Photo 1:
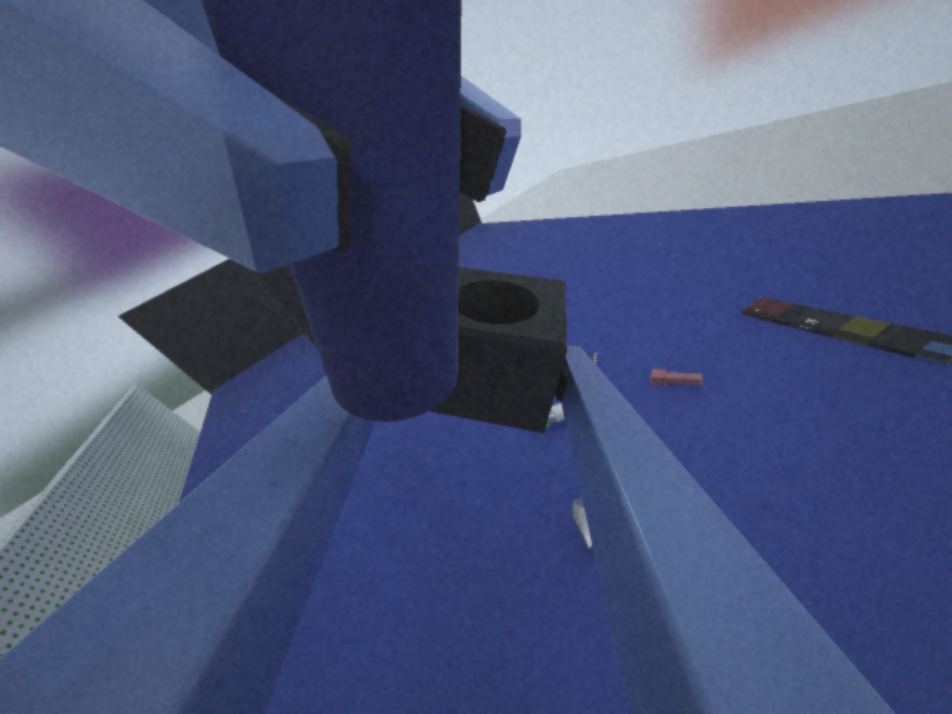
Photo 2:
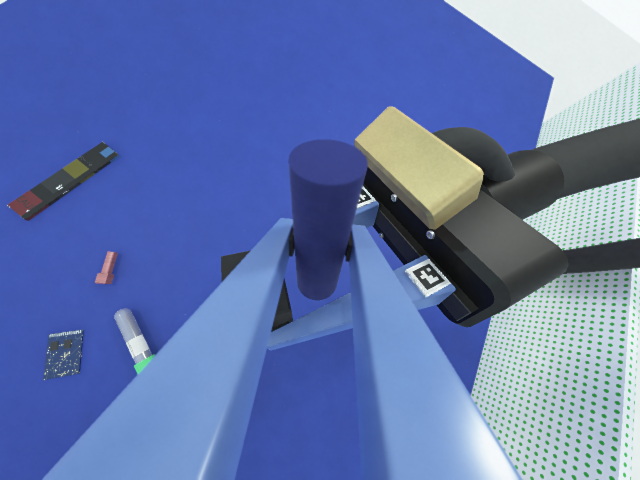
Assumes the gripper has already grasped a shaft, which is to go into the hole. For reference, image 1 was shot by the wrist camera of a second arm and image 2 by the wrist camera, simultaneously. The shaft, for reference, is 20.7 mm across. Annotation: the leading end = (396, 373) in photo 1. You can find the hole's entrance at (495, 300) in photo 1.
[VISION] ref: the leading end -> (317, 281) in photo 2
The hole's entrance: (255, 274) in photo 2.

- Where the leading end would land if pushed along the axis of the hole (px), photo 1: (396, 374)
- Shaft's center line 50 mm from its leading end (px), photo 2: (323, 213)
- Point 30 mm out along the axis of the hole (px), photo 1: (508, 150)
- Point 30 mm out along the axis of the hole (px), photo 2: (241, 239)
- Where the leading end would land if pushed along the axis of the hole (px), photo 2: (317, 281)
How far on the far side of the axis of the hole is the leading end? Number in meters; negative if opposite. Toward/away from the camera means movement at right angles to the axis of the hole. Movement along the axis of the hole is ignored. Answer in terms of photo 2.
-0.0104
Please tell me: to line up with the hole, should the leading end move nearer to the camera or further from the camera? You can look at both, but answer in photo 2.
Further
